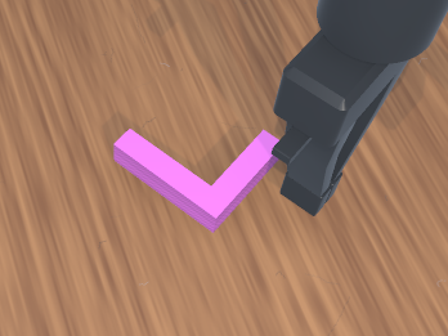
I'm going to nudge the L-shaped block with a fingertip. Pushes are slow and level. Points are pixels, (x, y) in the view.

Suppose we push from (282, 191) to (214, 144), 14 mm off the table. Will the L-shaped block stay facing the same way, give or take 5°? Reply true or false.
false
